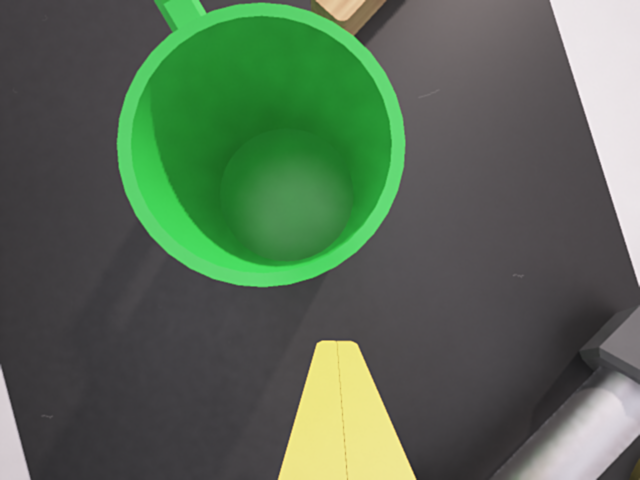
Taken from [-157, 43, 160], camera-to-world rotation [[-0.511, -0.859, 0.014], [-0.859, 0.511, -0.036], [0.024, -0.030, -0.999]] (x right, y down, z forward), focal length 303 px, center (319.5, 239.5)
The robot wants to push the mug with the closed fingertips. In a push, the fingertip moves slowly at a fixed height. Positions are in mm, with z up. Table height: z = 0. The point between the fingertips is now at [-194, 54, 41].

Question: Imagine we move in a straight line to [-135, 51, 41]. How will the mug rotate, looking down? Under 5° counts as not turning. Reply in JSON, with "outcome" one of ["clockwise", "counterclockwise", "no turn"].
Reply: {"outcome": "clockwise"}

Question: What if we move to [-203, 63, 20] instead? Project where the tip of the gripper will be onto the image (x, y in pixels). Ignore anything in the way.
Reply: [325, 358]

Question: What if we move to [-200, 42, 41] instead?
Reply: [371, 342]

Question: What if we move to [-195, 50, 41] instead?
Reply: [345, 342]

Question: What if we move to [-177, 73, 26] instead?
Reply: [275, 323]

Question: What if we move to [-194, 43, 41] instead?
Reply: [360, 330]

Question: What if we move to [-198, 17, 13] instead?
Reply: [400, 294]

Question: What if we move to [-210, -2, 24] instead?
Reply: [457, 298]

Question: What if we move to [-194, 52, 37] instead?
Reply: [338, 339]
